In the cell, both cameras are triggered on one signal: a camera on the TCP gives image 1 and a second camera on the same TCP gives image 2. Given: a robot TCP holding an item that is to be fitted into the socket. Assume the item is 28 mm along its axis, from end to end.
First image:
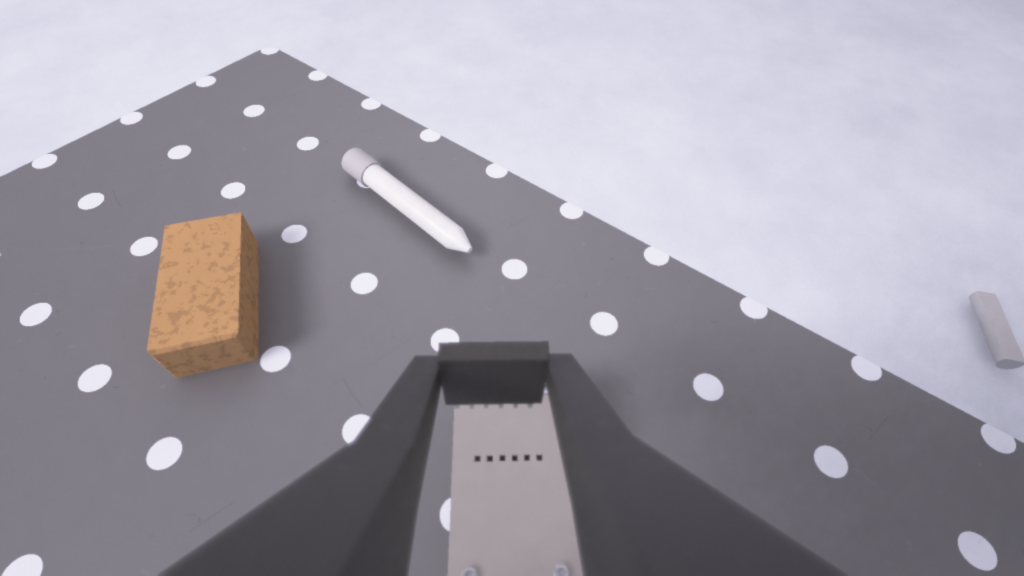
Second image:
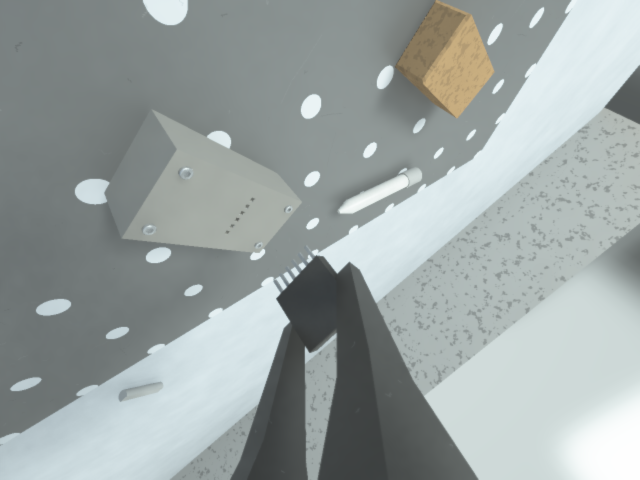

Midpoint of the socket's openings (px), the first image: (508, 457)
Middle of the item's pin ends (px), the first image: (493, 406)
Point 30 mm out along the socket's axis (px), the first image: (511, 416)
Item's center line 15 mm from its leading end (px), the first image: (493, 379)
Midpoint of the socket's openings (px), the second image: (239, 216)
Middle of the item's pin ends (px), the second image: (289, 263)
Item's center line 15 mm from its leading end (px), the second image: (313, 297)
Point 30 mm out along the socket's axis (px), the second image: (278, 273)
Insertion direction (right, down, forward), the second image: [-0.58, -0.69, 0.43]
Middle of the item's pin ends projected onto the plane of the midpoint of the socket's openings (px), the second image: (251, 210)
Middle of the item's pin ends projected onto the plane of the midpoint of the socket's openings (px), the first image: (494, 447)

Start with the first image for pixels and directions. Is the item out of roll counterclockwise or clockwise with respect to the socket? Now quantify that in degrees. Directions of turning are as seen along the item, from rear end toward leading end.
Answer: 0°

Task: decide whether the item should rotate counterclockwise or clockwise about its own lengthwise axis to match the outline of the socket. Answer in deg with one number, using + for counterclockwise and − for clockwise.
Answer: 0

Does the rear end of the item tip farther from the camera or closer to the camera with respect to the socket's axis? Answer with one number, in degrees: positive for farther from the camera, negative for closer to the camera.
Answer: -1

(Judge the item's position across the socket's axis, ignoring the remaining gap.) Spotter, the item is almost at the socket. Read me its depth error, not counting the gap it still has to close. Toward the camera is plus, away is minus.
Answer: -2.9 mm

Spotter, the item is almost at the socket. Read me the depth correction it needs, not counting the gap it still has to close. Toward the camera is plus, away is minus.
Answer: +2.9 mm

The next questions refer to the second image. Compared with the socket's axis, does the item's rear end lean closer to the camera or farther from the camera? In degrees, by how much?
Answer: 1° closer
